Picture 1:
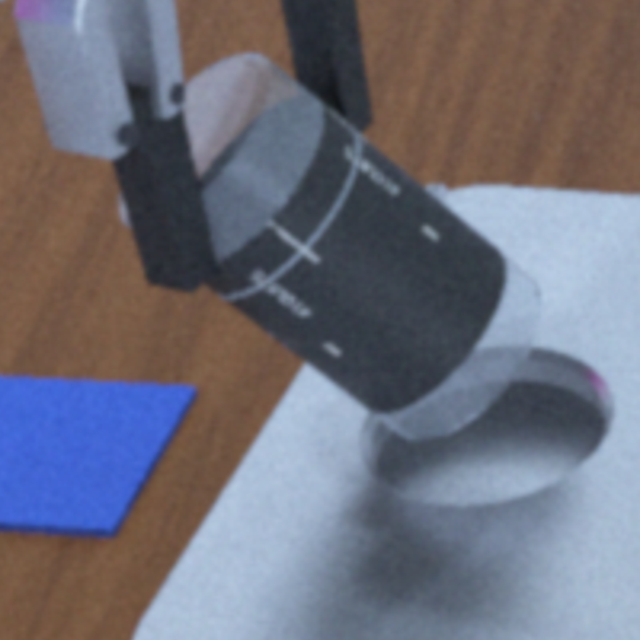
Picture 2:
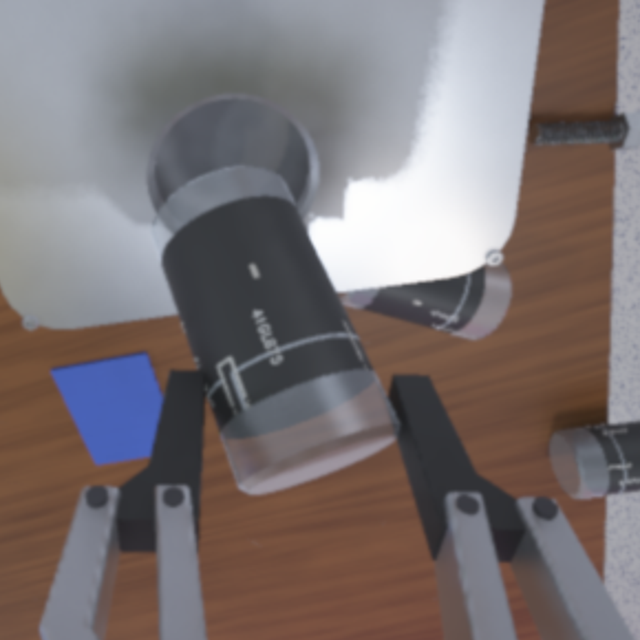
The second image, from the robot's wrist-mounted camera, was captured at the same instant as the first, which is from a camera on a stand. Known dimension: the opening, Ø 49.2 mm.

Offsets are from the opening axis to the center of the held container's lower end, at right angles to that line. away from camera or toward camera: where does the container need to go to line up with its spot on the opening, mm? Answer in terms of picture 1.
toward camera, 6.4 mm

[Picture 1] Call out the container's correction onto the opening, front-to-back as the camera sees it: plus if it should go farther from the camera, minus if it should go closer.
-6.4 mm

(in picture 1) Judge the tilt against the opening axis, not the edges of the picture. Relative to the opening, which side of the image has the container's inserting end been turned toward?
Right
